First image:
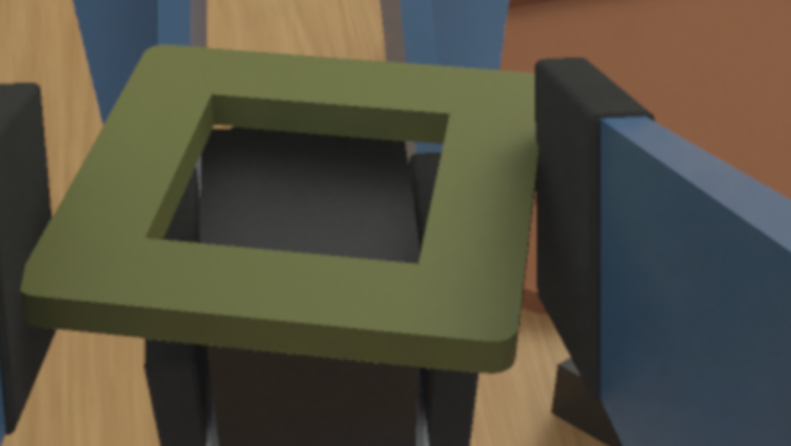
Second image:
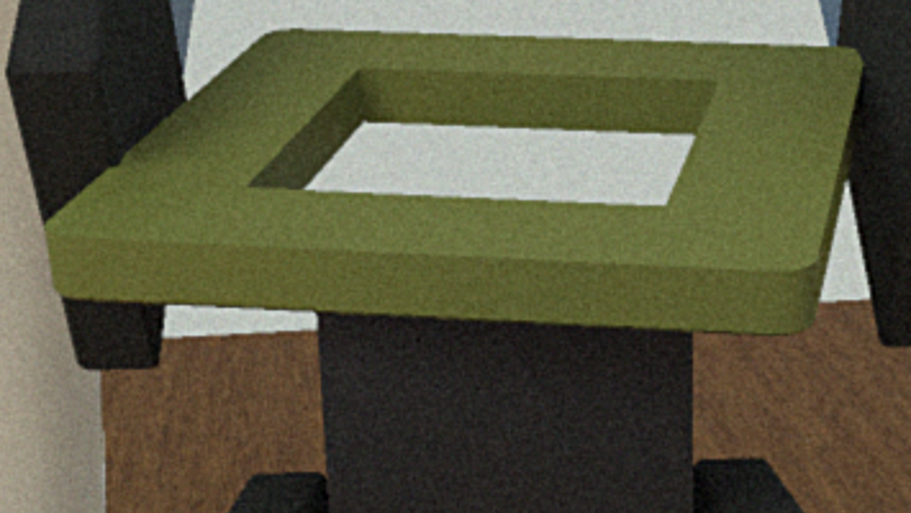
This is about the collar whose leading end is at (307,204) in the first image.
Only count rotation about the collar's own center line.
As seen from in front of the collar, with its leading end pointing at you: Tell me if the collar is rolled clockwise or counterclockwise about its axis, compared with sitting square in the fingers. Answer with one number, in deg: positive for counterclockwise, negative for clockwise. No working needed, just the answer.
13
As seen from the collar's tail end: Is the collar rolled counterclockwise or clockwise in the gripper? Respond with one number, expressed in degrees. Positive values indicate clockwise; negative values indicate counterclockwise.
13
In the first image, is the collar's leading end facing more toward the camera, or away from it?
Away
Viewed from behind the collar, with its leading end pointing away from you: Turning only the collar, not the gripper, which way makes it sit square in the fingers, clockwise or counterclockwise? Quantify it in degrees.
Counterclockwise, 13 degrees
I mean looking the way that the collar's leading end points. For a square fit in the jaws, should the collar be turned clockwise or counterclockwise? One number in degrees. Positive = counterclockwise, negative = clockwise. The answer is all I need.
13
